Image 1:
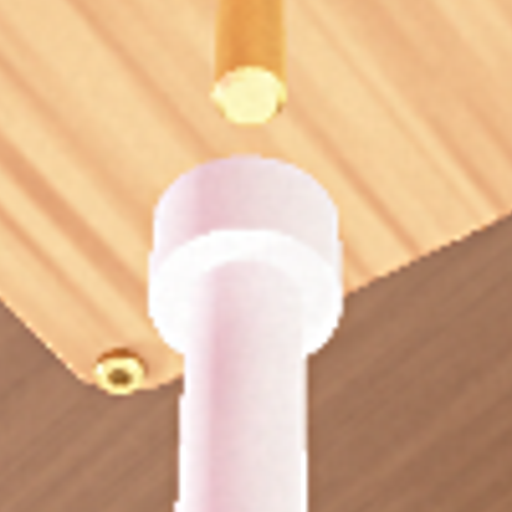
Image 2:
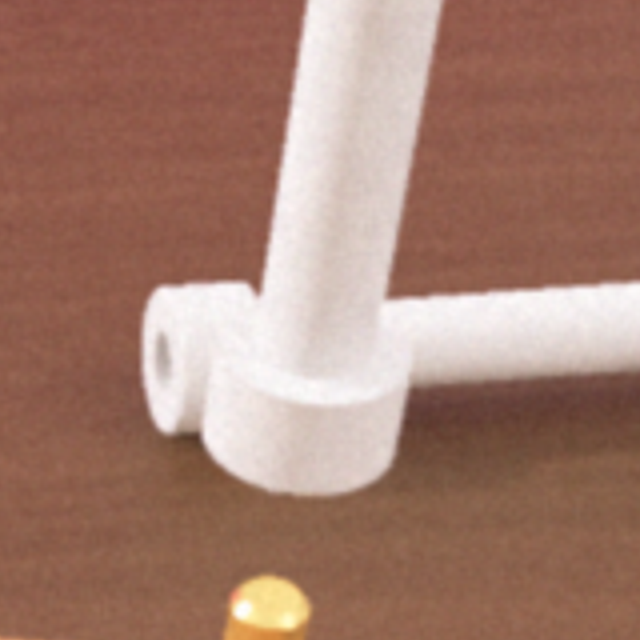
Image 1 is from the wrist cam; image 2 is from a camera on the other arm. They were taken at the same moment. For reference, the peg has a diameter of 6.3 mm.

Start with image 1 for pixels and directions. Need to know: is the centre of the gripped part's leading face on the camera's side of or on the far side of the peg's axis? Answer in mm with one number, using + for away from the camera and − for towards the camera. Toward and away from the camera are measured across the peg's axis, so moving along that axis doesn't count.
0.0

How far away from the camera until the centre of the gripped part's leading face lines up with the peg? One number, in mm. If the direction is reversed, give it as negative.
0.0

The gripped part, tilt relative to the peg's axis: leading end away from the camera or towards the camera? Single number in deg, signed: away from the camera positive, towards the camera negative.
0

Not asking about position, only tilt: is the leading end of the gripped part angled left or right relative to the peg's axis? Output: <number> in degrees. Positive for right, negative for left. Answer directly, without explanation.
0
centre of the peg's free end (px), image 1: (249, 102)
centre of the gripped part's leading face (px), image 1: (246, 225)
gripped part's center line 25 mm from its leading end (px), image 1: (242, 473)
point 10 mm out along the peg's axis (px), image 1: (248, 180)
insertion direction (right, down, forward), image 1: [0.00, -0.49, 0.87]
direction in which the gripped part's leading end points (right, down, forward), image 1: [0.00, -0.49, 0.87]
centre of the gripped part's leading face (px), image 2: (297, 440)
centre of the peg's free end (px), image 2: (272, 596)
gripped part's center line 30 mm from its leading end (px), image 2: (359, 88)
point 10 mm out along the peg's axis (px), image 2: (289, 496)
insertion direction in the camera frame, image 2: [-0.04, 0.73, 0.68]
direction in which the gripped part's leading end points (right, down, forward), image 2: [-0.04, 0.73, 0.68]
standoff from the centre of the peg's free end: 15.3 mm
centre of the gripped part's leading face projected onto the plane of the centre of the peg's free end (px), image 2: (270, 596)
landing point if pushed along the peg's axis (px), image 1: (248, 102)

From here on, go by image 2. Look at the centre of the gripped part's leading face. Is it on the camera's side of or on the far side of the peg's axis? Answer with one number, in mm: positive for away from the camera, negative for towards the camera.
0.0
